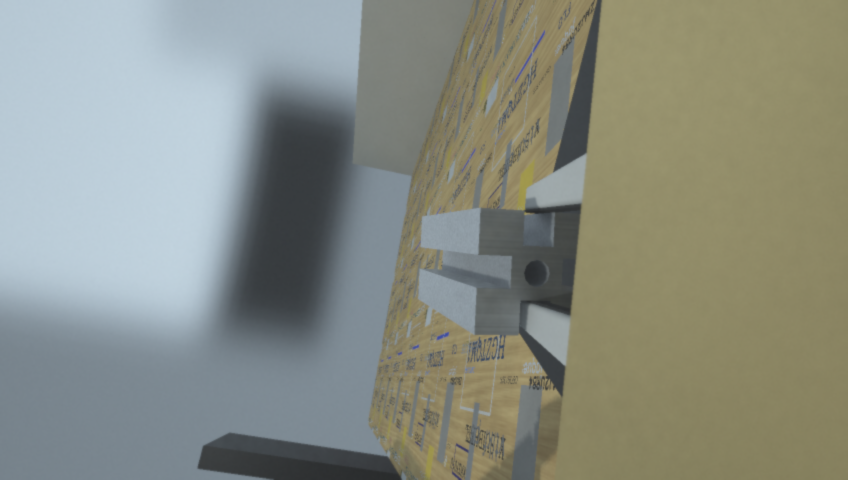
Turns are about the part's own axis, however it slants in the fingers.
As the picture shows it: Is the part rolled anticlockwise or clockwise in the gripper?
Anticlockwise
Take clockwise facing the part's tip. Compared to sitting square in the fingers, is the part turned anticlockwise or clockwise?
Clockwise
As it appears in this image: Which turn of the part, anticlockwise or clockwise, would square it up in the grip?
Clockwise
